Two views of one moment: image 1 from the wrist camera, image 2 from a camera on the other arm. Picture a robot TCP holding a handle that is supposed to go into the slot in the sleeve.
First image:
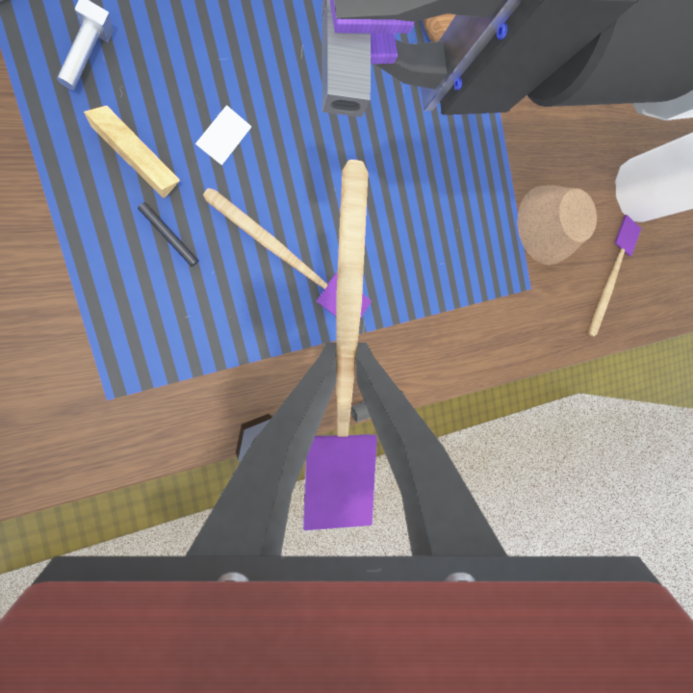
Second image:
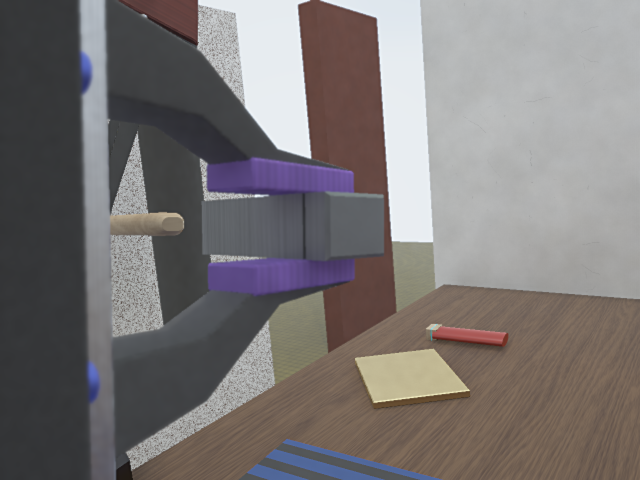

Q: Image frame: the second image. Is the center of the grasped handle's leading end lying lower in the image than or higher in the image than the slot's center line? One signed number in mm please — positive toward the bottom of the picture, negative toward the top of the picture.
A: -1.1
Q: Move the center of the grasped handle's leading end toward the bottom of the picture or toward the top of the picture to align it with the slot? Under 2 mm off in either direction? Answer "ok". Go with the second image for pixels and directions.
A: ok
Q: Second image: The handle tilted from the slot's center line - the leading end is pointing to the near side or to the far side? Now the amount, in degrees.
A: Near side, 3°
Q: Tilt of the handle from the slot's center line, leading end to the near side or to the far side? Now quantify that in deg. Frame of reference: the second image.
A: Near side, 3°
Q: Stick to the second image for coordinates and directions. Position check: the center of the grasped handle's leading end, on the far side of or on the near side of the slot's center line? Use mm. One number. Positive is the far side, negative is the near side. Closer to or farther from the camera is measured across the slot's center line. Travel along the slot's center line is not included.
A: -4.0
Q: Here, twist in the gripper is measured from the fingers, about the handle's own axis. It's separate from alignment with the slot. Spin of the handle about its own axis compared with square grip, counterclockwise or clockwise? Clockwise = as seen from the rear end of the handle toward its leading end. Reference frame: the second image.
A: Clockwise
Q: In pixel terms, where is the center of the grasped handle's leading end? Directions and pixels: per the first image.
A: (355, 162)
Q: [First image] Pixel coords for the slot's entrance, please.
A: (345, 106)
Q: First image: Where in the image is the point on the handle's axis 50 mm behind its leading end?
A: (349, 284)
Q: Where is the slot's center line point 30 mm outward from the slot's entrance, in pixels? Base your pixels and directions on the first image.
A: (345, 181)
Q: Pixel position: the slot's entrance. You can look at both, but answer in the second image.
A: (231, 227)
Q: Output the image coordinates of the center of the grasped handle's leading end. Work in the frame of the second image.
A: (173, 224)
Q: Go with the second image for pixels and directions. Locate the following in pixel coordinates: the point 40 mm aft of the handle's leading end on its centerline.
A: (118, 225)
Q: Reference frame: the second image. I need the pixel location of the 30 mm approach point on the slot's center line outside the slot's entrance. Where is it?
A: (172, 228)
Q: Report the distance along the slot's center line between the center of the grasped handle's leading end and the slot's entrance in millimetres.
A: 22.4 mm
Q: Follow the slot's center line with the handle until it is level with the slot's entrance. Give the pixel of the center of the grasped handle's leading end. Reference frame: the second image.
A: (218, 223)
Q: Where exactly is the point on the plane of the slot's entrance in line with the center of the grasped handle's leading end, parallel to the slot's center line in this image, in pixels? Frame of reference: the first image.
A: (355, 106)
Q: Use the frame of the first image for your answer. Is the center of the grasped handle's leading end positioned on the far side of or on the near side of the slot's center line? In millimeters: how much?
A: Near side, 0.1 mm
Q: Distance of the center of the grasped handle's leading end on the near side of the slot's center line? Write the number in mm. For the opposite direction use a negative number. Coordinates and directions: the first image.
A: 0.1
